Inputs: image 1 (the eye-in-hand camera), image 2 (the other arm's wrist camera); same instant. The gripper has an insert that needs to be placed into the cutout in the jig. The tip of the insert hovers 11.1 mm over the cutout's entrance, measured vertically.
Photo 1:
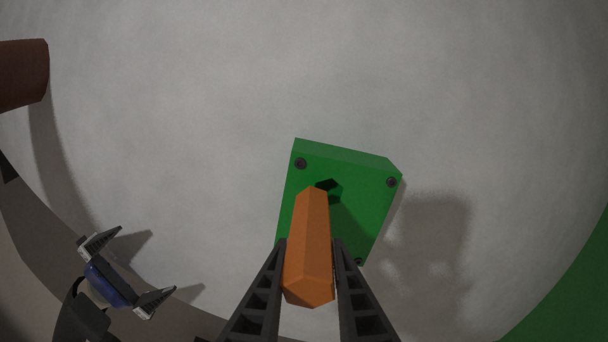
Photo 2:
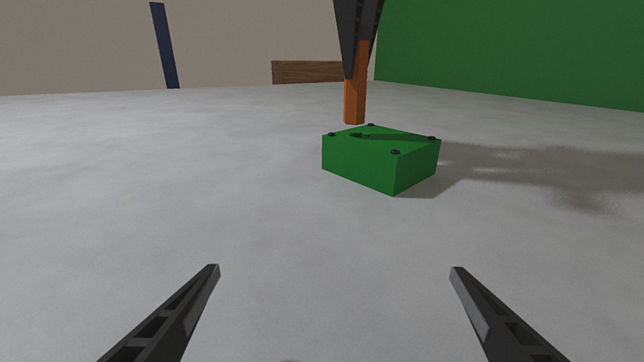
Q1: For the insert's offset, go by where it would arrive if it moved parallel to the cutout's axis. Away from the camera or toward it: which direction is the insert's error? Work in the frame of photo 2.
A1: Toward the camera.
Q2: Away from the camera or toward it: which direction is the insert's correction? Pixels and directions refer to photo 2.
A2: Away from the camera.
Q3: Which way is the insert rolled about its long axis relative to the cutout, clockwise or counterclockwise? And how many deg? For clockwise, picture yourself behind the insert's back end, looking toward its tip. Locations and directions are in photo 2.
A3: counterclockwise, 22°
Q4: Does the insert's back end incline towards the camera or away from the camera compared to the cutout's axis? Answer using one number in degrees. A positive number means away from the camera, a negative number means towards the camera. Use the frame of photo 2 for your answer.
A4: -1
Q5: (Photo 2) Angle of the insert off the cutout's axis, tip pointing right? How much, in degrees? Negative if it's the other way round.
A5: 1
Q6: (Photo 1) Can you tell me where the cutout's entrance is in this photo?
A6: [327, 193]
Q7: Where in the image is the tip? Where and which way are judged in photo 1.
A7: [312, 200]
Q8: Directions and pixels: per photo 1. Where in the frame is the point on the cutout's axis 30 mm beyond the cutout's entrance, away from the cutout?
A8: [332, 225]
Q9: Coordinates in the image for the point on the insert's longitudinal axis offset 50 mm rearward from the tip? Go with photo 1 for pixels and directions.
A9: [309, 277]
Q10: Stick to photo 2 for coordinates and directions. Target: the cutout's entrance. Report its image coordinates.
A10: [359, 134]
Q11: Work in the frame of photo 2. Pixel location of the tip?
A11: [353, 122]
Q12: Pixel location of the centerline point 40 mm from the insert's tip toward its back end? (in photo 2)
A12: [355, 67]
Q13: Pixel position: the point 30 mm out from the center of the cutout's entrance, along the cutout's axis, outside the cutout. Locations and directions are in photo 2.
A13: [362, 96]
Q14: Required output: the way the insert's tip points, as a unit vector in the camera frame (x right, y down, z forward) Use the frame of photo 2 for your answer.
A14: [0.00, 0.90, 0.43]
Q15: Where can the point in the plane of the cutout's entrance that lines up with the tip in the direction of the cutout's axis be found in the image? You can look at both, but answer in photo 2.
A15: [352, 136]
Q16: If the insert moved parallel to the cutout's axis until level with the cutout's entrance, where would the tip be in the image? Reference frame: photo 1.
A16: [312, 190]
